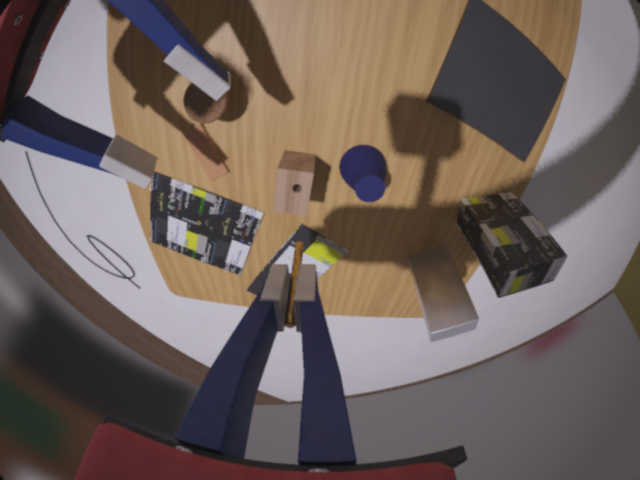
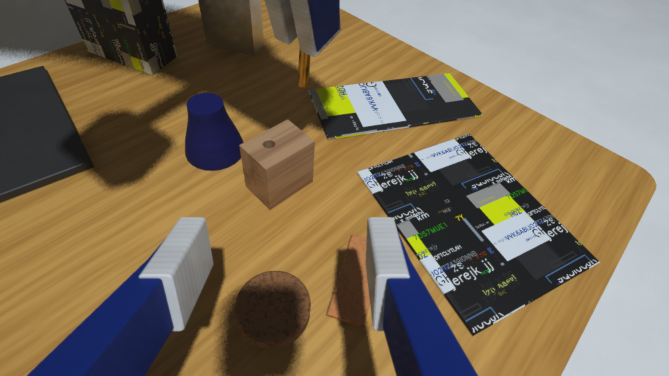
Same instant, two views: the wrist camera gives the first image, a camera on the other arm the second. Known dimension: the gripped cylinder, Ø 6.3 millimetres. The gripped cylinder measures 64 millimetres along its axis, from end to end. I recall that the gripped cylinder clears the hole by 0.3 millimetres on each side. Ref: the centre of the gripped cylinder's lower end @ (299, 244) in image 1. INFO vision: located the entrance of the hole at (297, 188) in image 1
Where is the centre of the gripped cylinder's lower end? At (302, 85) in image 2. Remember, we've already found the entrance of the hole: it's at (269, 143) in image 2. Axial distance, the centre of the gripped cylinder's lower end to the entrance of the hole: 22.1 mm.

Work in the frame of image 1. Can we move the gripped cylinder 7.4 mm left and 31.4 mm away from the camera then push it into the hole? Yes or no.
No. That move goes the wrong way. Tilt the gripped cylinder's tail end 2.7° toward the camera, pivoting on its tip. Shift the gripped cylinder 7.4 mm left and 31.4 mm toward the camera. Then slide it straight in.
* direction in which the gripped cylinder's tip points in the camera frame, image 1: [0.02, -0.70, 0.72]
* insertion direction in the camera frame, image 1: [0.00, -0.66, 0.75]
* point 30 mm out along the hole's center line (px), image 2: (265, 101)
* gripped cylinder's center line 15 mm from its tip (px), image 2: (304, 61)
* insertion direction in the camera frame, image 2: [-0.08, 0.63, 0.77]
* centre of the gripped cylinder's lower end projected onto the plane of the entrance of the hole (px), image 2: (302, 114)
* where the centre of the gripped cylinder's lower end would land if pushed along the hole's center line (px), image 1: (301, 225)
